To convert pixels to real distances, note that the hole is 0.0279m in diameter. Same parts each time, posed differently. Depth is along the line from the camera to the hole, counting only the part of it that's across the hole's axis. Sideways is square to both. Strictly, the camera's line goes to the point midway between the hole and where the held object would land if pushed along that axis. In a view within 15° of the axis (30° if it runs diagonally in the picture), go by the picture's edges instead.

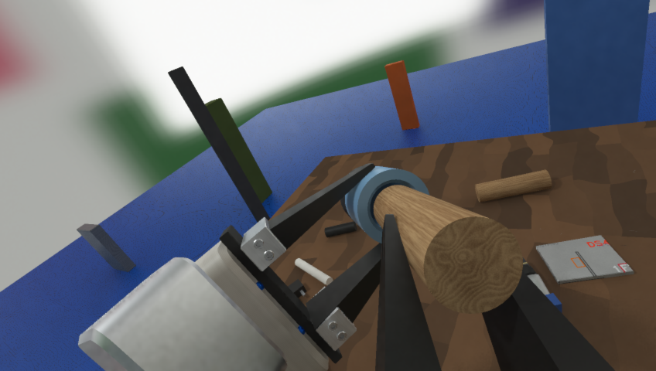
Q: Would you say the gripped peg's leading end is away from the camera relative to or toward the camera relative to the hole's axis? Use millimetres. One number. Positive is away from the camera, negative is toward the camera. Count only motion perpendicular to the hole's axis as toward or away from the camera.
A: 0
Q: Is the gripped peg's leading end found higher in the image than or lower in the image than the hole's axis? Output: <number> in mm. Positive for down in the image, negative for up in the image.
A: 0

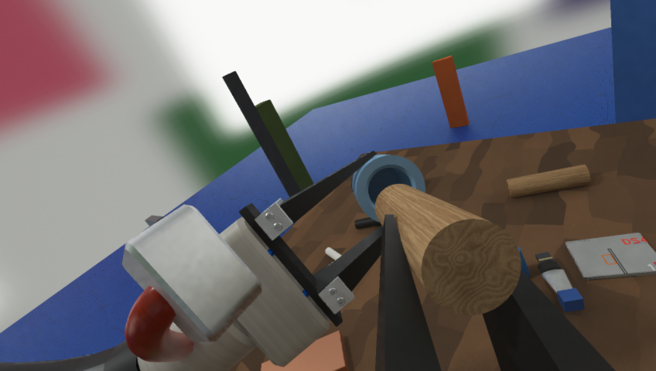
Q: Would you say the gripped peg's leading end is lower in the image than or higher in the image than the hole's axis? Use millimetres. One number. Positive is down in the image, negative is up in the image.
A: 7

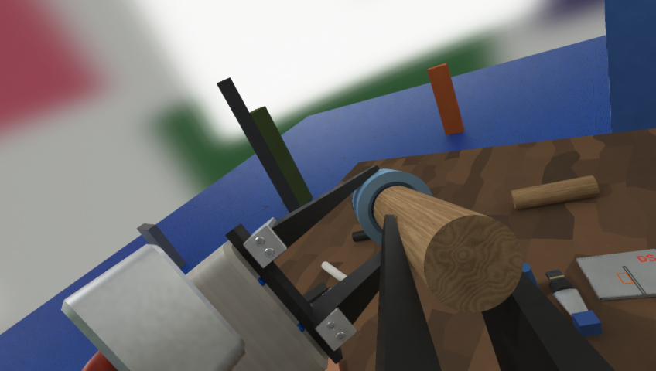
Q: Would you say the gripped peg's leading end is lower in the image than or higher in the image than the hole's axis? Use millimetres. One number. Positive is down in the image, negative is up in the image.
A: -1
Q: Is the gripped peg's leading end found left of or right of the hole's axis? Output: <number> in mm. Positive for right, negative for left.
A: 0

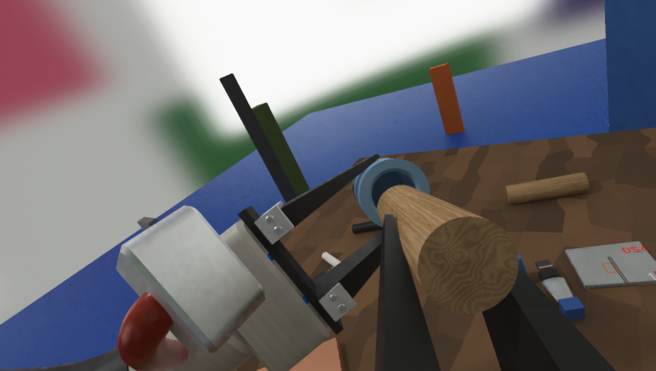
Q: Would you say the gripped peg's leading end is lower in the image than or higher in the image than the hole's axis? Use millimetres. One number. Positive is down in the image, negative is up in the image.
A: 6
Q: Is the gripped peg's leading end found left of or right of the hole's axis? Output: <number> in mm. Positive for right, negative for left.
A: 0

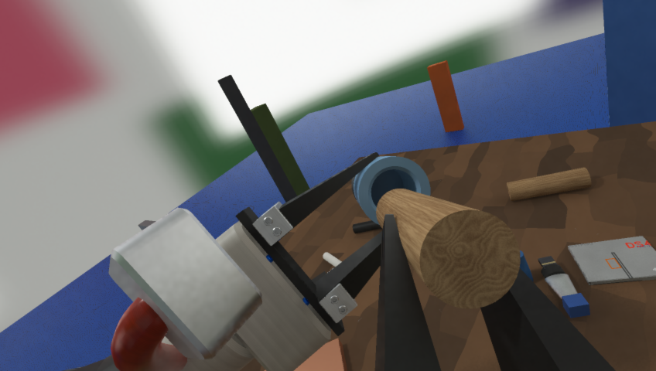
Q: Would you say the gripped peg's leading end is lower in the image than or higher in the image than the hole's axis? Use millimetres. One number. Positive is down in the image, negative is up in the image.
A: 9
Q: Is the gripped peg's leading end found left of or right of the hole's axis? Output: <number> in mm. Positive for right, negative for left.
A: 0

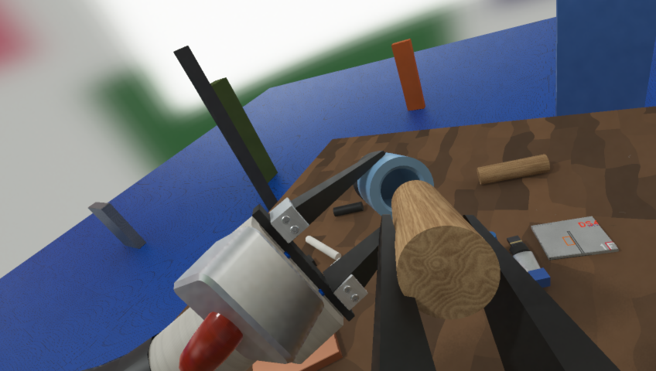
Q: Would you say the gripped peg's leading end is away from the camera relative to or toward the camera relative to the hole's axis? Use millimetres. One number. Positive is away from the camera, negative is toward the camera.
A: -3
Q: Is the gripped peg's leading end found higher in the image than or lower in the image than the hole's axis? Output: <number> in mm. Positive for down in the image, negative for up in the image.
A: 4

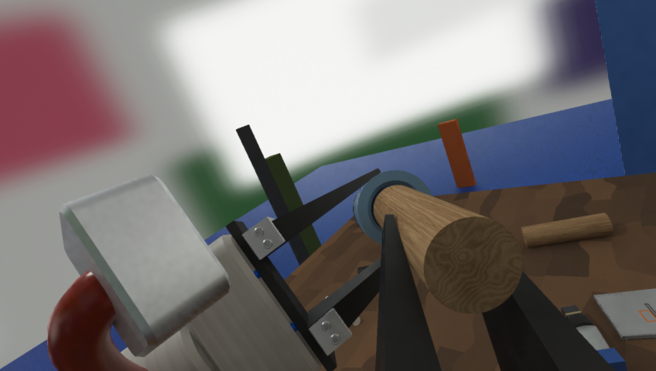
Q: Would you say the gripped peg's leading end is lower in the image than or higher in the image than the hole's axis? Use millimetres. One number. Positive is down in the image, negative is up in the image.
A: 0
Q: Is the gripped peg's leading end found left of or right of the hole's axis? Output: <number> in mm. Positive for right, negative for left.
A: 0

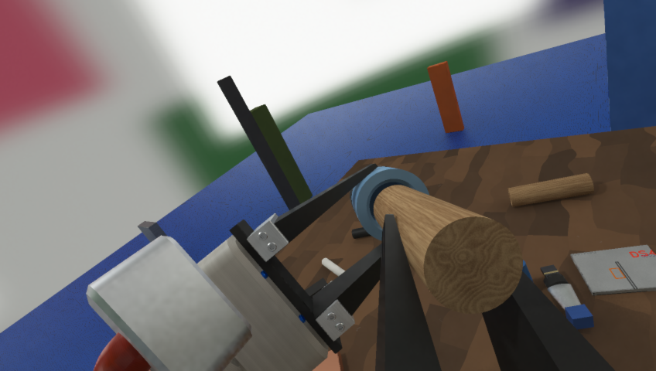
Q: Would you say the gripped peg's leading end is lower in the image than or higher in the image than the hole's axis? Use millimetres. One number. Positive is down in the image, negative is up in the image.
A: 0
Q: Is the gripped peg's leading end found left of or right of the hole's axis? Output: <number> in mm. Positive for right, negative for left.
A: 0
